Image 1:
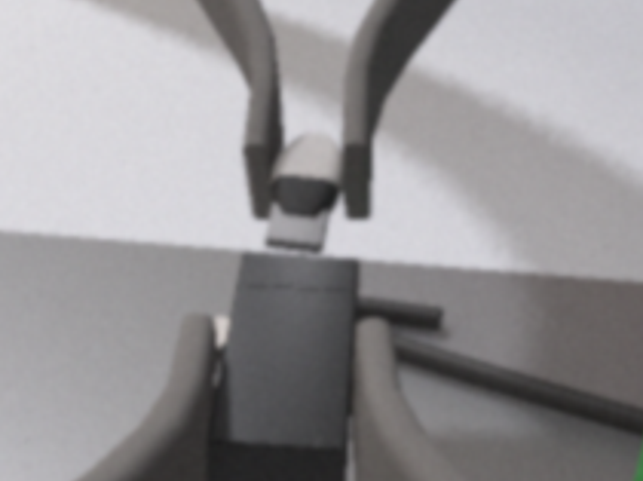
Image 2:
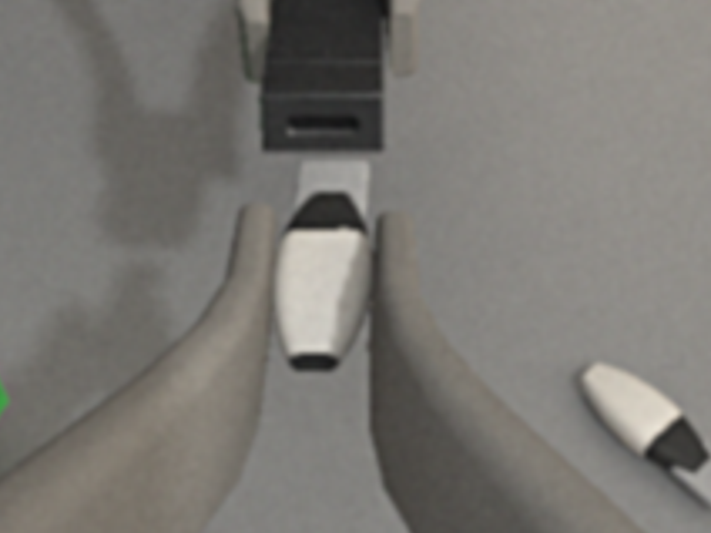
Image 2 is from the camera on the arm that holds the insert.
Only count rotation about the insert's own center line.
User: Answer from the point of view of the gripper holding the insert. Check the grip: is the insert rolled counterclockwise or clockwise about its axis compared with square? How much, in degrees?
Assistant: counterclockwise, 7°
